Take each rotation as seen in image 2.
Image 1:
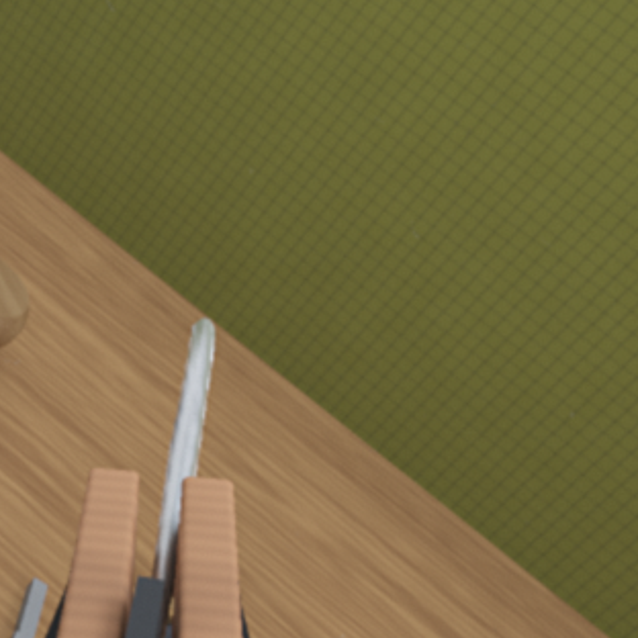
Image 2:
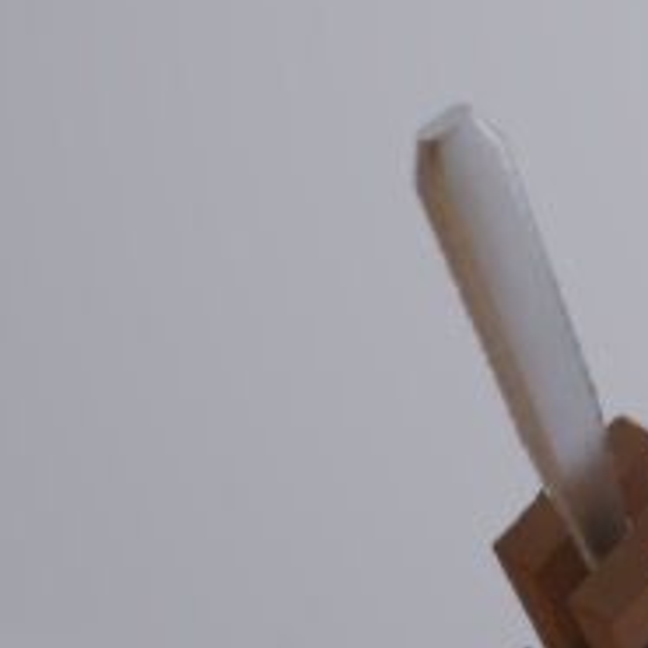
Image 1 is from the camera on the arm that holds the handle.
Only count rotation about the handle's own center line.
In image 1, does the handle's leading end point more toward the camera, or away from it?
Away

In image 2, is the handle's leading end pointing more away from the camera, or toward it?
Toward

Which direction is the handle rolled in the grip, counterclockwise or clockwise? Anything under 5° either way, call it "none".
none
